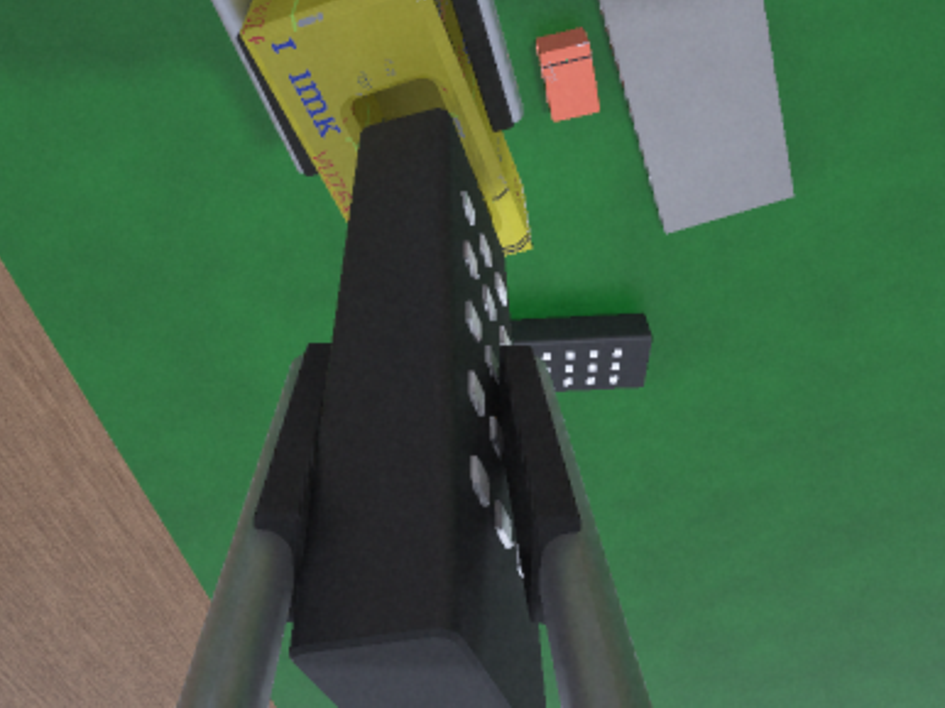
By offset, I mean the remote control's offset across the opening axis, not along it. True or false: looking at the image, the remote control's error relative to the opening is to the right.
True
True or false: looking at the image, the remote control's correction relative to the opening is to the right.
False
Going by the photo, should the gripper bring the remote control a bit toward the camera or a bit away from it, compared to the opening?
A bit away from the camera, 3.6 mm.
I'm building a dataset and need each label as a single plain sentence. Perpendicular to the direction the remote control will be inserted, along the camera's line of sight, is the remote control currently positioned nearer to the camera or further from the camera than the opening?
It is positioned nearer to the camera.
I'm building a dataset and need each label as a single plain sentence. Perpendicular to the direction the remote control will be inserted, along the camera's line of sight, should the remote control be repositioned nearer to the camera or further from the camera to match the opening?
It should be repositioned further from the camera.
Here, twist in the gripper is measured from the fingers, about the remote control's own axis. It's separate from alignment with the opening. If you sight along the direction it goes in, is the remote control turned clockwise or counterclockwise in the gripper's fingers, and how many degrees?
Counterclockwise, 19.2 degrees
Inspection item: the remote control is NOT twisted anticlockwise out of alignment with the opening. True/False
True
